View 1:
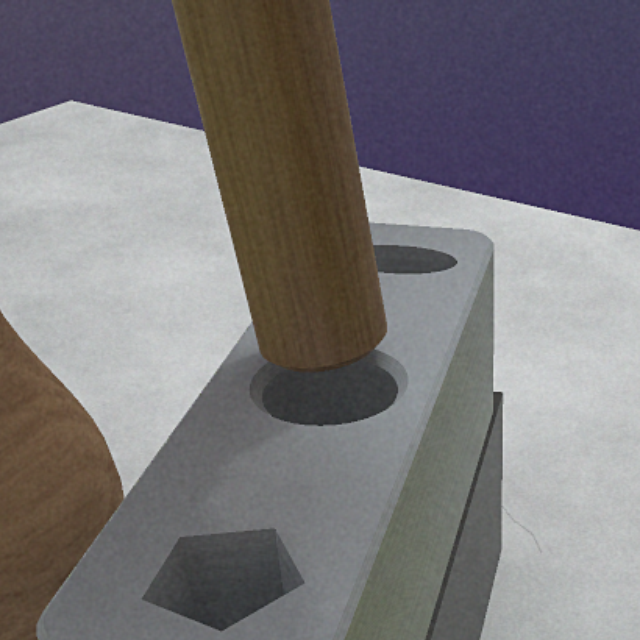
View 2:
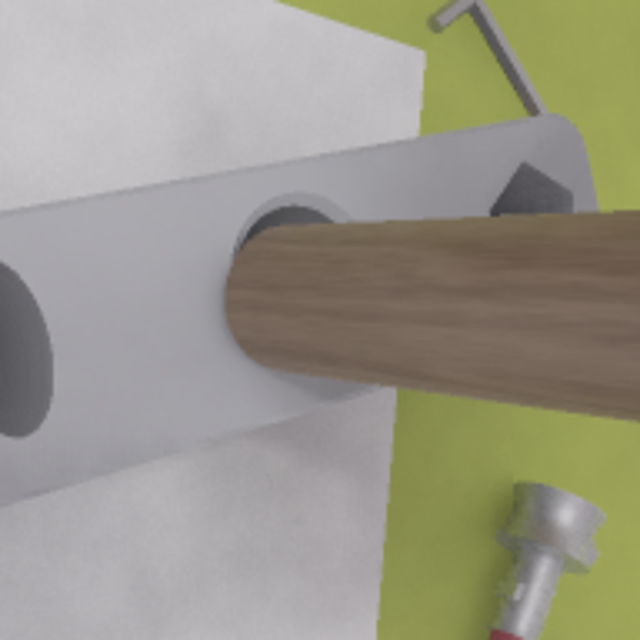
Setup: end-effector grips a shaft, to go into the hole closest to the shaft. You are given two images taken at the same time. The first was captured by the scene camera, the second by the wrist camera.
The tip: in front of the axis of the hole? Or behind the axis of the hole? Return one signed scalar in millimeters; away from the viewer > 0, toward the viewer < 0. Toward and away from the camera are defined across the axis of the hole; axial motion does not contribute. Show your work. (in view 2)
View 2: tip at [282, 298], hole at [305, 275]
View 1: tip at [325, 345], hole at [329, 382]
Let g be the gap along the axis, d the offset away from view 2's camera, and s the offset downward in view 2
s ≈ 3.0 mm
In view 2 it looks -4.5 mm out along the axis: 0.53 g + 0.85 d - 0.01 s = -4.5
In view 1 it looks 6.9 mm out along the axis: 0.86 g - 0.48 d + 0.19 s = 6.9
Solving: g = 3.3 mm, d = -7.3 mm
So: -7.3

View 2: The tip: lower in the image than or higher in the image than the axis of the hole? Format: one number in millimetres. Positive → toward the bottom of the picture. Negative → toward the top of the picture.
3.0

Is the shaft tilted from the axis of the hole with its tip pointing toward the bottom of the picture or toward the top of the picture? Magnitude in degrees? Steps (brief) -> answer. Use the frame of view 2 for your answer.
Tip at [282, 298]
50 mm back along its center line: [479, 308]
If it were straight, that would be at [473, 264]
The difference has a component of 43.5 px toward the bottom of the picture
At about 7.59 px/mm, that's 43.5 / 7.59 = 5.7 mm
Its rear end leans asin(5.7 / 50) = 7° that way, so its tip points toward the top of the picture
So: Up, 7 deg
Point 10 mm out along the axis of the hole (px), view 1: [325, 334]
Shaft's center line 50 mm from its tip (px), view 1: [267, 74]
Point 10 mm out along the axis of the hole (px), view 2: [337, 269]
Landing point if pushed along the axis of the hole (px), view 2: [272, 300]
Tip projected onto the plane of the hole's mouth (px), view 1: [327, 361]
